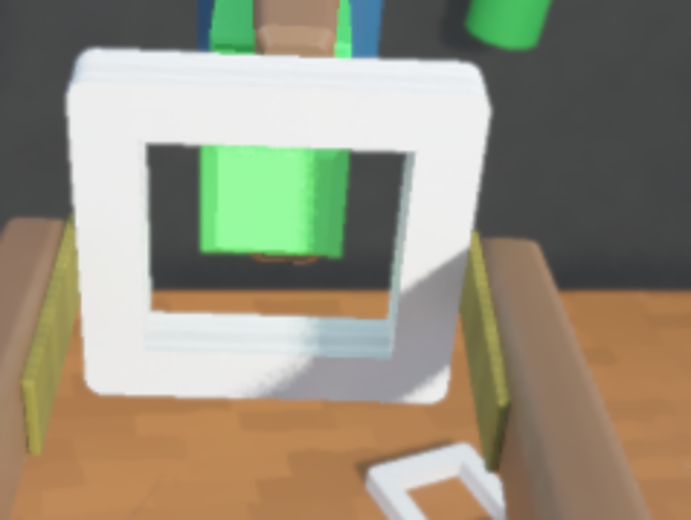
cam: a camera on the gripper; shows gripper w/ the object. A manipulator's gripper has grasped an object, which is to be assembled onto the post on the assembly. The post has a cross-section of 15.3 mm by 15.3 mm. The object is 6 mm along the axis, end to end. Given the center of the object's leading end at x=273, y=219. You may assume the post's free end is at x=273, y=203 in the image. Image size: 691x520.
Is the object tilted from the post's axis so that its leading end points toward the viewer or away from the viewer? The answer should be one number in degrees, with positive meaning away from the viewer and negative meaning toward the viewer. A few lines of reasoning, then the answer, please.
If it were straight, the object would be seen about 34° from end-on
It's seen about 36° from end-on
Its back end leans 36 - 34 = 2° away from the viewer, so its leading end points toward the viewer
So: -2

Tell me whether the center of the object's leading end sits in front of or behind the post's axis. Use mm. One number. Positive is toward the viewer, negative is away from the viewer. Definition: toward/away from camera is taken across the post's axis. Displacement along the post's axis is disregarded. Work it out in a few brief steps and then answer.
Leading end at x=273, y=219, post at x=273, y=203
Gap along the axis ≈ 7.6 mm
Pushed straight on, it lands at x=275, y=179
Its miss has a component of 24.9 px toward the viewer
Scale that way ≈ 8.07 px/mm
Offset = 24.9 / 8.07 = 3.1 mm
So: +3.1

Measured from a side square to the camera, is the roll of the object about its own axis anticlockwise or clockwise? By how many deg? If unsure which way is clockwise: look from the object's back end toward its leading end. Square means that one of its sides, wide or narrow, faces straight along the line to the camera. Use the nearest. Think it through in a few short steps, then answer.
Across its leading end, its midline runs from x=86, y=213 to x=458, y=225
Square to the camera, that would run from x=86, y=217 to x=459, y=222
So it's rolled about 1° clockwise
So: 1° clockwise

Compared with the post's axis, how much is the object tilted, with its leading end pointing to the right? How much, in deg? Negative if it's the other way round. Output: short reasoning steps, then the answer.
Leading end at x=273, y=219
10 mm back along its center line: x=272, y=283
If it were straight, that would be at x=270, y=280
The difference has a component of 2.0 px to the right
At about 10.88 px/mm, that's 2.0 / 10.88 = 0.2 mm
Its back end leans asin(0.2 / 10) = 1° that way, so its leading end points to the left
So: -1

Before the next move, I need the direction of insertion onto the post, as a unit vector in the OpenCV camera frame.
[0.01, -0.53, 0.85]

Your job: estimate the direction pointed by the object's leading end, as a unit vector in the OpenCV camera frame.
[-0.01, -0.56, 0.83]

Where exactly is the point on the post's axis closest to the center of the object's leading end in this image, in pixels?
x=271, y=245
